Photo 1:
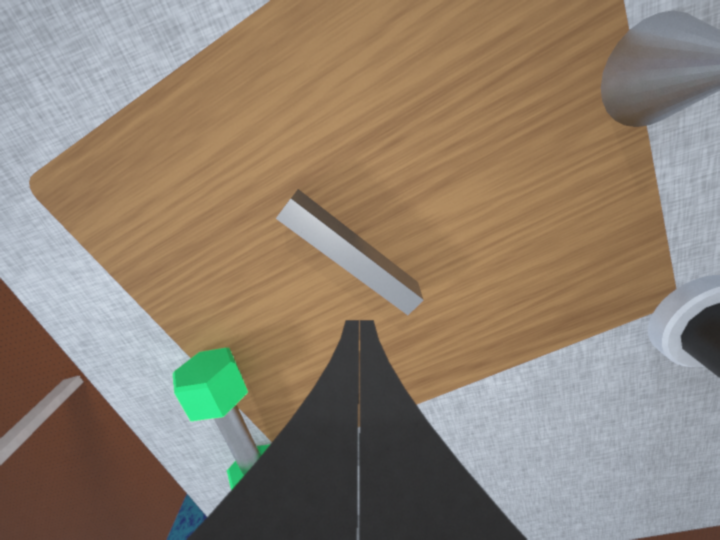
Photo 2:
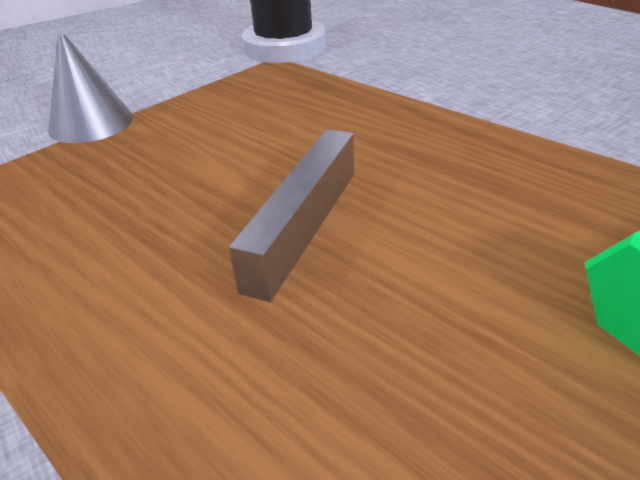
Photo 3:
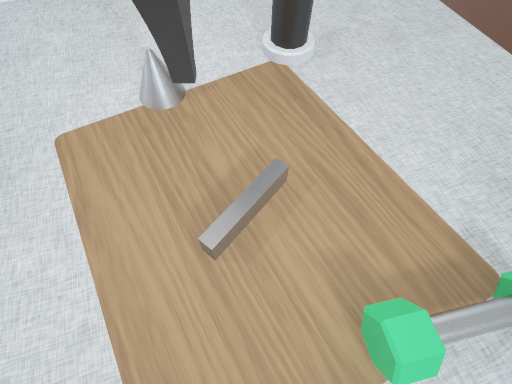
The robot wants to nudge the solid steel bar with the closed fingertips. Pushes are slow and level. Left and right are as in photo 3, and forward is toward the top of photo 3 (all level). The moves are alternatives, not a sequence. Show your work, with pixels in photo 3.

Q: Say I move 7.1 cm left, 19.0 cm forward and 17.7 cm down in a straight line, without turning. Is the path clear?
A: Path of the gripper's tip: (185, 79) to (176, 97)
Height above the table: 17.8 cm to 0.1 cm
After 25.2 cm, a finger hits the solid steel cone at (172, 94).
Answer: No

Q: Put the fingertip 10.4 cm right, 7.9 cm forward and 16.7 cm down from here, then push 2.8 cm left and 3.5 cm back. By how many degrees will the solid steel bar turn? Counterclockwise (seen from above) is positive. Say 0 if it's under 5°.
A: Center of mass: (247, 206)
Path: (299, 151) to (278, 173)
Looking along the push, its line passes 0.1 cm right of the center of mass.
That leaves almost no lever to turn it.
Answer: 0

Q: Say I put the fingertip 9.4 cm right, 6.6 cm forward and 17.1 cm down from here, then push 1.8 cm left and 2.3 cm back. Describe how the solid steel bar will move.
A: Center of mass: (247, 206)
Path: (292, 161) to (278, 175)
The line of the push goes through the center of mass.
That leaves almost no lever to turn it.
Answer: It slides along with almost no turn.
